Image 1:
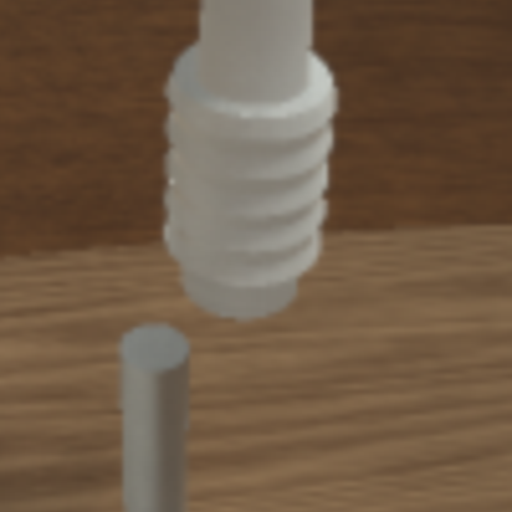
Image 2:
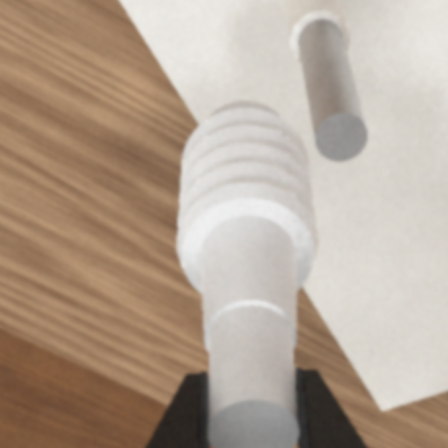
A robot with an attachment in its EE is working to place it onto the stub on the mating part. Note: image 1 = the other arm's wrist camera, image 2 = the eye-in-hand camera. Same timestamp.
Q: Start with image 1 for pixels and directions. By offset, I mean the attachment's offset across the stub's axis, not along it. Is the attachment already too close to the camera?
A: No
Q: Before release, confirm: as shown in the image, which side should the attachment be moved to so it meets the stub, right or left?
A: Left
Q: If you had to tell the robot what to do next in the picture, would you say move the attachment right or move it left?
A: I'd say move it left.
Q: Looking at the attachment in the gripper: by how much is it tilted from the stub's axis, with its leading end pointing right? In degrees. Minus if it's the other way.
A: -1
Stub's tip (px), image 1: (154, 347)
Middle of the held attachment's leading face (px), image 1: (239, 282)
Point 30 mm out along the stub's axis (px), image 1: (152, 211)
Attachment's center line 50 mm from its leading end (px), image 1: (254, 44)
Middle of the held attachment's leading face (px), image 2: (244, 143)
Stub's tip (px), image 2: (341, 137)
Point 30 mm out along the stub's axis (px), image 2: (357, 210)
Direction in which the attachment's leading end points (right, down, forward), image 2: [-0.02, -0.68, 0.73]
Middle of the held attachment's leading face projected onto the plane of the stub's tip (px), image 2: (244, 140)
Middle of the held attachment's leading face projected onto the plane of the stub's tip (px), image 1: (239, 288)
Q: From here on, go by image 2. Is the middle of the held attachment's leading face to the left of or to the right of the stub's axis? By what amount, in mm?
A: Left, 21.6 mm
